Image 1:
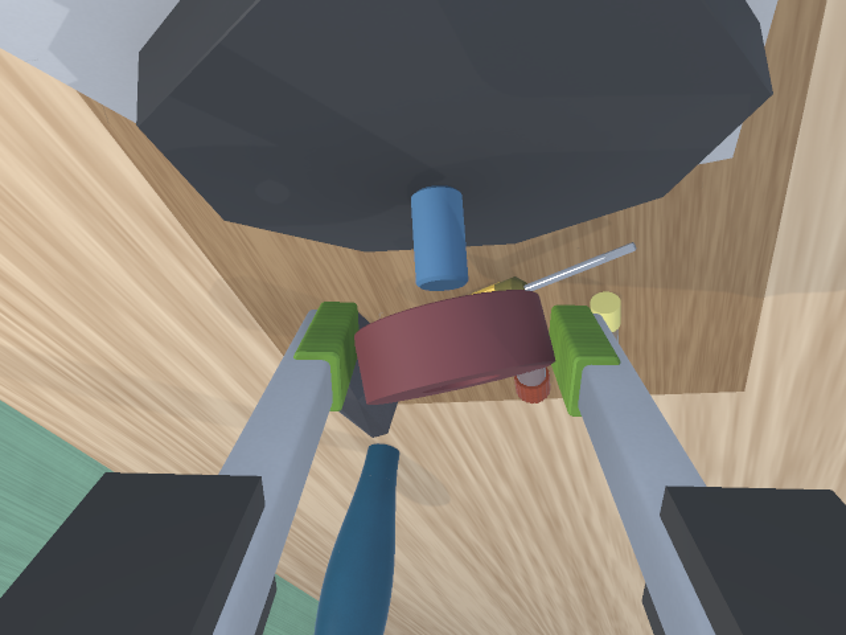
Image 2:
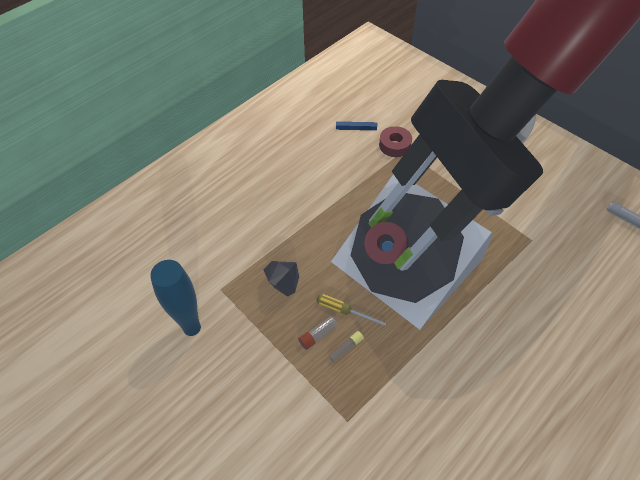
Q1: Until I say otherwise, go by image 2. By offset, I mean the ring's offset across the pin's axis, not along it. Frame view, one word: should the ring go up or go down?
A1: down

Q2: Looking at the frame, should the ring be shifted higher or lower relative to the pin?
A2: Lower

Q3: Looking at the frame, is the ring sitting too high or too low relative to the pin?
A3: Too high

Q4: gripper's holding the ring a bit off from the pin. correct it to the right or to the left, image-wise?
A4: to the left

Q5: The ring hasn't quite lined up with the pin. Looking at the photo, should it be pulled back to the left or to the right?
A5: It should be pulled back to the left.

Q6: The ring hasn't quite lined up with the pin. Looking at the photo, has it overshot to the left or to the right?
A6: It has overshot to the right.

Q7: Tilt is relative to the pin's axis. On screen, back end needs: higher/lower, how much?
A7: Higher, 8°

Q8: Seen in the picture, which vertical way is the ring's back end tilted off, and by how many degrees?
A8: Down, 8°

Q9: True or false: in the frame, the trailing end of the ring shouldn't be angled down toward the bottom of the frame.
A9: True

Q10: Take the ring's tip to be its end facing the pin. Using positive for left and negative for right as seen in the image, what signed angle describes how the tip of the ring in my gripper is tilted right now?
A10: 4°

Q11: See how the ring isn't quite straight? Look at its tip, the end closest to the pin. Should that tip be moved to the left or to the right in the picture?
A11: Right
